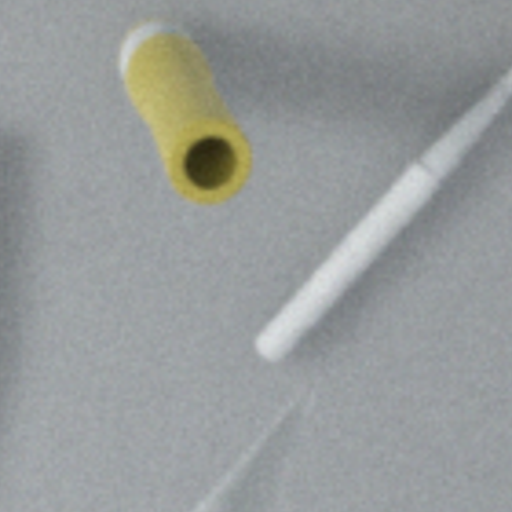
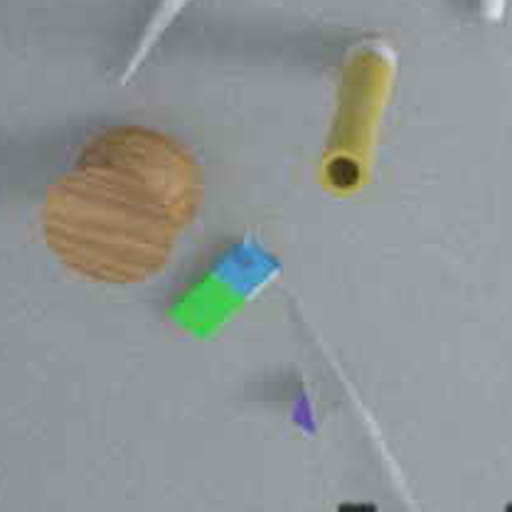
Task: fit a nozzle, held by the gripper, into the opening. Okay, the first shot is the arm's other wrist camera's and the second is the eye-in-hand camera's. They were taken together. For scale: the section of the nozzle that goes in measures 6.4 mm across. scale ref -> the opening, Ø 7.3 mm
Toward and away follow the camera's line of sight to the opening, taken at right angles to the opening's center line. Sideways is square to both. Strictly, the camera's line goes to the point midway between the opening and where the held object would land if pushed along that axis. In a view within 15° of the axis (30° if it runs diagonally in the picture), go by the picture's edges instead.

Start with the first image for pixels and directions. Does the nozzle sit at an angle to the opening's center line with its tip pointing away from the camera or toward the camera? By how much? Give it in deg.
away, 12 degrees

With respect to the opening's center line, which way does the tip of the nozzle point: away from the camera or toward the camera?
away

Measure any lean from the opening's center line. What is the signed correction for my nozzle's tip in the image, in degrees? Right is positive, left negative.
-18°

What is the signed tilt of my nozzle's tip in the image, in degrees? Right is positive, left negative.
18°

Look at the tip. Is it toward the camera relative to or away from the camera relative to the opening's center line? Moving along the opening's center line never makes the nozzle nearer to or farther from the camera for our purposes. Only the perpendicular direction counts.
away
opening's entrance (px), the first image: (210, 163)
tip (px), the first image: (309, 390)
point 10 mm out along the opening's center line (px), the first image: (218, 180)
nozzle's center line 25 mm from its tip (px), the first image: (251, 490)
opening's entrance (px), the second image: (343, 172)
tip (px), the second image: (279, 280)
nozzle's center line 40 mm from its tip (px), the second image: (352, 447)
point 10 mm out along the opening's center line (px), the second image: (338, 191)
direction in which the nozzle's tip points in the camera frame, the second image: [-0.36, -0.43, 0.83]
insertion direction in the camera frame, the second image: [0.00, -0.44, 0.90]
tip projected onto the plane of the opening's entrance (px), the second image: (325, 136)
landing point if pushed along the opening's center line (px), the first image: (230, 224)

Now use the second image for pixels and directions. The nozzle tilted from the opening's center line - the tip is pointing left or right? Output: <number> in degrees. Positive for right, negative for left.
-20
